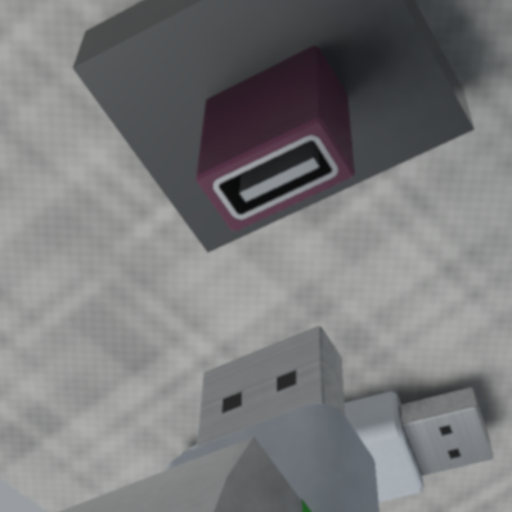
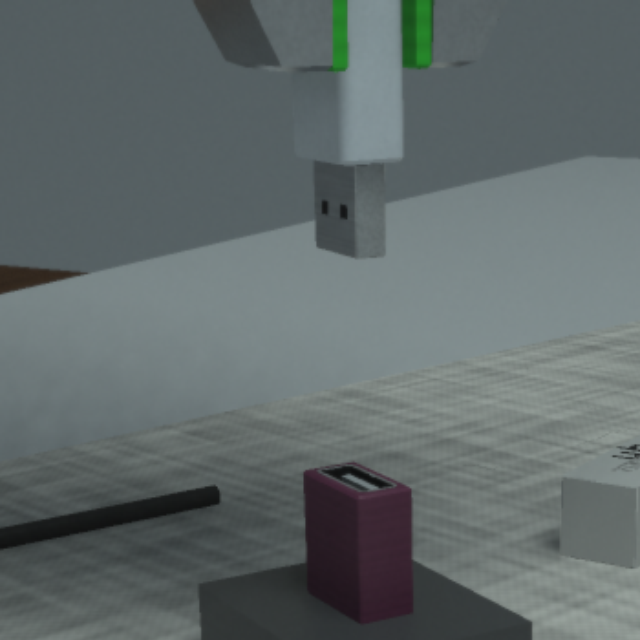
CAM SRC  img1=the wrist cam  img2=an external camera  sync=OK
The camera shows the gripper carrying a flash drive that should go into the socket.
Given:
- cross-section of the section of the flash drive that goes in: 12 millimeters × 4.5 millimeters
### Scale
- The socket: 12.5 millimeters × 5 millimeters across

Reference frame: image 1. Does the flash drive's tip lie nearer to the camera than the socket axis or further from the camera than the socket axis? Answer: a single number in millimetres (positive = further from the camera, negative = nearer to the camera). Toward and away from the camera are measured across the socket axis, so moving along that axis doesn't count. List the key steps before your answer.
Image 1: leading end at (272, 364), socket at (275, 178)
Image 2: leading end at (350, 252), socket at (356, 478)
Let g be the gap along the axis, d the offset away from image 1's camera, and s the offset to the right in image 1
s ≈ 0.0 mm
In image 1 it looks 16.8 mm out along the axis: 0.54 g + 0.84 d = 16.8
In image 2 it looks 30.0 mm out along the axis: 0.96 g - 0.01 d + 0.27 s = 30.0
Solving: g = 31.2 mm, d = -0.1 mm
Answer: -0.1

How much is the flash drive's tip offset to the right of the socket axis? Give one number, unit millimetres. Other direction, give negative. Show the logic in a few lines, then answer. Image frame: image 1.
Leading end at (272, 364), socket at (275, 178)
Gap along the axis ≈ 31.2 mm
Pushed straight in, it lands at (275, 178)
Its miss has a component of 0.1 px to the right
Scale that way ≈ 8.85 px/mm
Offset = 0.1 / 8.85 = 0.0 mm
Answer: 0.0

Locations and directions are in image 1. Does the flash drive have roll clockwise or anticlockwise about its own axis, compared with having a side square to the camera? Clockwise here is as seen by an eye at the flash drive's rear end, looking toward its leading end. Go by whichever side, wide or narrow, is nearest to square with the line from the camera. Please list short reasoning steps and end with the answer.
Across its leading end, its midline runs from (214, 387) to (331, 340)
Square to the camera, that would run from (205, 363) to (338, 365)
So it's rolled about 29° anticlockwise
Answer: anticlockwise

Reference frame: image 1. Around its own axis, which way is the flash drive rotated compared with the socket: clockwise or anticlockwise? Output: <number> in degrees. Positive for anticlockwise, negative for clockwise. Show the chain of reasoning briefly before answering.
Across its leading end, its midline runs from (214, 387) to (331, 340)
Matched to the socket, that would run from (215, 388) to (331, 339)
So it's rolled about 1° clockwise
Answer: -1
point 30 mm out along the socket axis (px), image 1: (272, 355)
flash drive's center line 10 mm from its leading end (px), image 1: (271, 445)
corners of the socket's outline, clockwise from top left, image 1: (216, 184), (313, 138), (334, 171), (238, 216)
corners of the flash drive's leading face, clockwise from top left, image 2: (315, 247), (344, 245), (387, 256), (356, 259)
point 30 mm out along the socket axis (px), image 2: (350, 261)
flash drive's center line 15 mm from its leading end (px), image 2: (347, 134)
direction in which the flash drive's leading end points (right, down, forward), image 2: [0.01, 0.93, 0.37]
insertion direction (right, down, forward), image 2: [0.01, 0.93, 0.37]
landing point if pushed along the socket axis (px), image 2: (356, 478)
